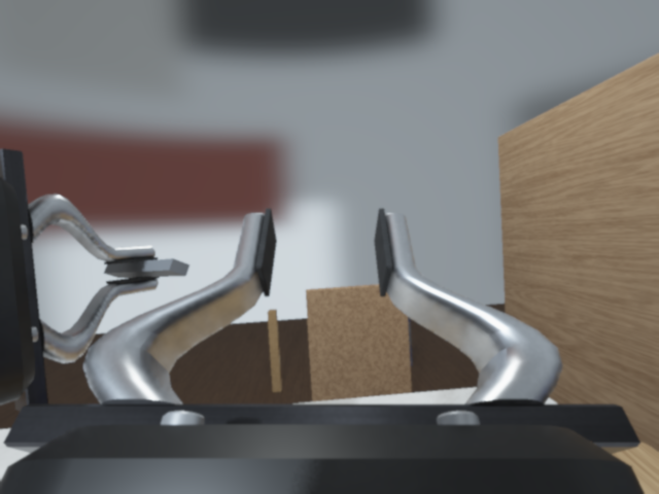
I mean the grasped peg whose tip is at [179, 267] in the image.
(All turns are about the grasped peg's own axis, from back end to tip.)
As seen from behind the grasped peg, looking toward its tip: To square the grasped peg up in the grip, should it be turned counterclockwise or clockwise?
Clockwise
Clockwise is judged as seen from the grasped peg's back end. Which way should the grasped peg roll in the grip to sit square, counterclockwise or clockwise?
Clockwise
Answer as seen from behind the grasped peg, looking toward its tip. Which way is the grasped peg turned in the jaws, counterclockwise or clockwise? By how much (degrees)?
25.5 degrees counterclockwise
